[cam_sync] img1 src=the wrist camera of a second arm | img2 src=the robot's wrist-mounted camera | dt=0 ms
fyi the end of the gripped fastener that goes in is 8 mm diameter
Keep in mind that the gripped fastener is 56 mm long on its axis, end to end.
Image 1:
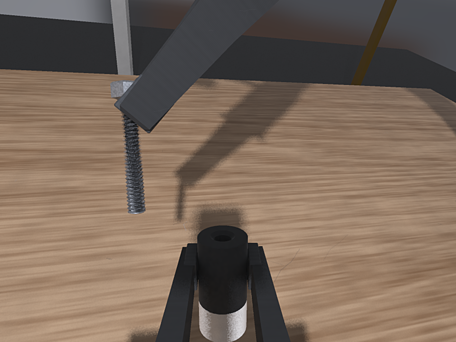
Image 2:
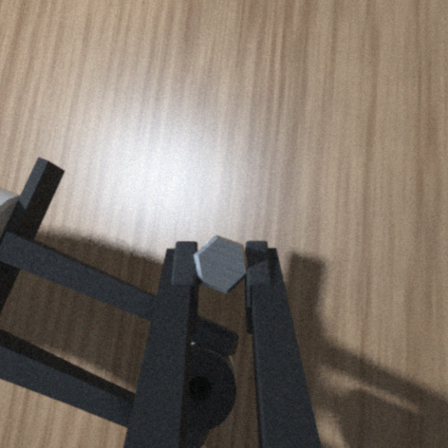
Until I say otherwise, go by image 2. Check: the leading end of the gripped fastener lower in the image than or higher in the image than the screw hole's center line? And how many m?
Higher, 0.040 m
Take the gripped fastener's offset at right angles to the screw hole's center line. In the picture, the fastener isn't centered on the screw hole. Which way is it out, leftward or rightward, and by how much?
Rightward, 2 mm
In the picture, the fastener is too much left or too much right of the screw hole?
Too much right
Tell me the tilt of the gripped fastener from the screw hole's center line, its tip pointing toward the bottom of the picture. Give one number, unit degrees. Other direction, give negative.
-0.9
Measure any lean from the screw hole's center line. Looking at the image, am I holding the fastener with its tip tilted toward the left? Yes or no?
Yes
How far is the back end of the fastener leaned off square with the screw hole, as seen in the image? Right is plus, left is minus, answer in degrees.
6.6°
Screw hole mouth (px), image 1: x=222, y=235
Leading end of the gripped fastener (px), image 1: x=136, y=212
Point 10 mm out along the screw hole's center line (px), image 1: x=222, y=217
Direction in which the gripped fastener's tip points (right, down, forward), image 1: [0.02, 0.99, 0.13]
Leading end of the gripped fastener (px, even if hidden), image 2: x=203, y=268
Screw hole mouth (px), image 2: x=199, y=390
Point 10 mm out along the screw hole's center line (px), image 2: x=198, y=395
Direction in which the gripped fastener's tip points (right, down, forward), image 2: [-0.12, 0.29, 0.95]
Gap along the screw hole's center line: 0.018 m
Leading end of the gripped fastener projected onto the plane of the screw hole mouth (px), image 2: x=205, y=270
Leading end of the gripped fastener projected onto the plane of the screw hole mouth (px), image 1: x=139, y=248
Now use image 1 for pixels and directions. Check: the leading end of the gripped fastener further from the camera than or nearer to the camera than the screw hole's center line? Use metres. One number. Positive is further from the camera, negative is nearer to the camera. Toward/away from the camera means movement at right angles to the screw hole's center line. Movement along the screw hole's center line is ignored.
-0.006
